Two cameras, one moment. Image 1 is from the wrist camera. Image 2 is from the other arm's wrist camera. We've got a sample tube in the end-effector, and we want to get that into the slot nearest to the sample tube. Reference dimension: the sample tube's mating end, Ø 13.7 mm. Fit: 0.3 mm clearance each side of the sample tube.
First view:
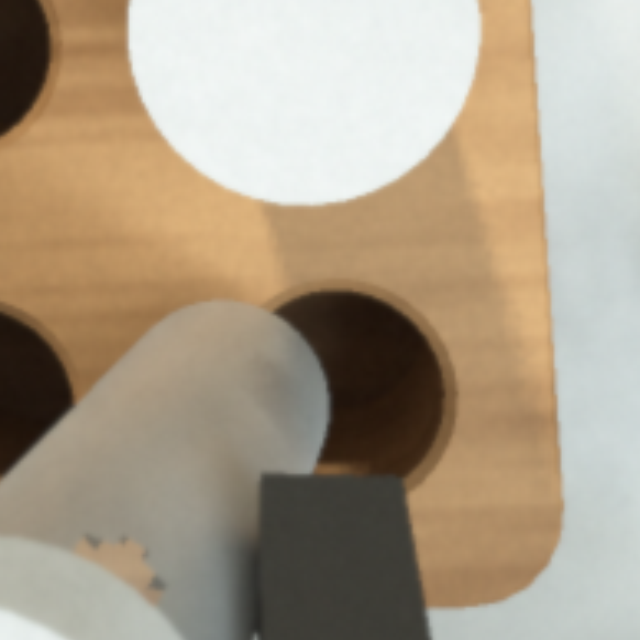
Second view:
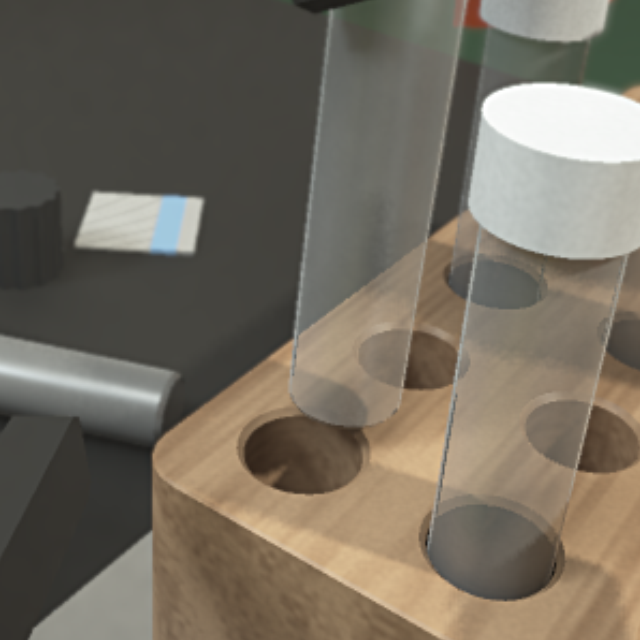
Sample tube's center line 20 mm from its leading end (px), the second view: x=363, y=254
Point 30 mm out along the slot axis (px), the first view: x=336, y=480
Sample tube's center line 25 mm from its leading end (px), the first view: x=182, y=471

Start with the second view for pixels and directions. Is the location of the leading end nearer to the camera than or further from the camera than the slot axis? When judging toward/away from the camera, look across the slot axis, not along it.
Further

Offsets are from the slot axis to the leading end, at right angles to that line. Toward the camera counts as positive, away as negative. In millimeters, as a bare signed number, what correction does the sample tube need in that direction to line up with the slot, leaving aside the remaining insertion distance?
6.1
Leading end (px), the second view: x=343, y=398
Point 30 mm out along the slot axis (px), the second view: x=322, y=227

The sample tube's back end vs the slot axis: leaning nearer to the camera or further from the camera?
Further

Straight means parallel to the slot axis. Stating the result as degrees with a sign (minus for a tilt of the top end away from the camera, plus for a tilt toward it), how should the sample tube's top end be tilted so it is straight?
+3°
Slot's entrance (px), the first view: x=337, y=396
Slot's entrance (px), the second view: x=303, y=448

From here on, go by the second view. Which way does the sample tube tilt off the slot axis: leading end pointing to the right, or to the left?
Left
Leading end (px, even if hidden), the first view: x=225, y=401
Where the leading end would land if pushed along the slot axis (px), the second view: x=341, y=419
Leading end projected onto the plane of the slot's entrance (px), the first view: x=227, y=394
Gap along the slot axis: 3.2 mm
